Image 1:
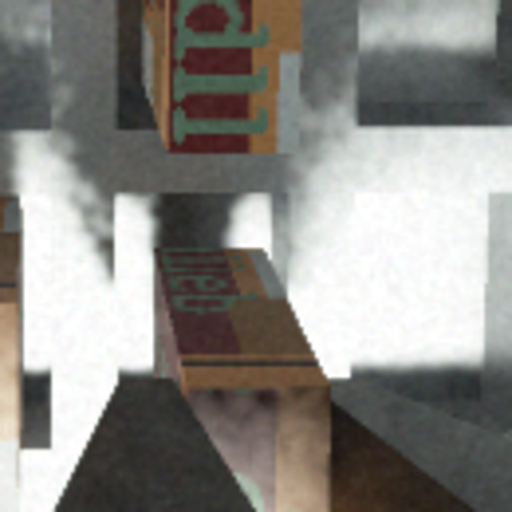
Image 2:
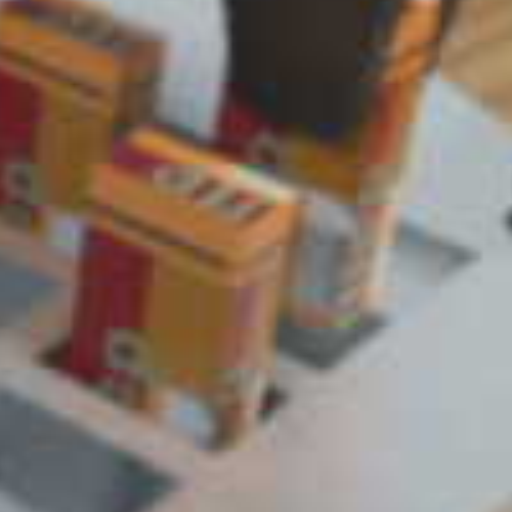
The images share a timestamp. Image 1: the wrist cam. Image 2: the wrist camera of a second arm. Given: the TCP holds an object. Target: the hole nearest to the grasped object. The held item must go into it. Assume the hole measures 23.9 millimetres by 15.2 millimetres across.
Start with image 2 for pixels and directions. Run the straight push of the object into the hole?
Yes. It's lined up and straight, so slide it straight in.
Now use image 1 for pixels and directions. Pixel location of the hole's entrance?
(201, 323)
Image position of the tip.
(207, 348)
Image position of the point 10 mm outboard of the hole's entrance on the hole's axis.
(211, 358)
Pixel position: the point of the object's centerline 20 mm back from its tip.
(230, 427)
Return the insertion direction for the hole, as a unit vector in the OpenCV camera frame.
[0.00, -0.20, 0.98]
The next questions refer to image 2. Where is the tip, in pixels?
(283, 285)
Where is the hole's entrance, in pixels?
(267, 304)
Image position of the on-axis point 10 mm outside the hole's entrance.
(281, 227)
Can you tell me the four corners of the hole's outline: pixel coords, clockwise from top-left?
(141, 287), (214, 239), (394, 321), (324, 374)
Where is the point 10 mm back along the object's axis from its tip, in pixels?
(297, 207)
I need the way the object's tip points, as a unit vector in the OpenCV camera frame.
[-0.09, 0.88, 0.47]
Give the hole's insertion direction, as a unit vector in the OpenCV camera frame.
[-0.09, 0.88, 0.47]
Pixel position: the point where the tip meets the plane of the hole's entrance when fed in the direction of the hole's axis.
(279, 308)
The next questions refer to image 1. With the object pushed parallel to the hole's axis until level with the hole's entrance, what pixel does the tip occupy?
(204, 338)
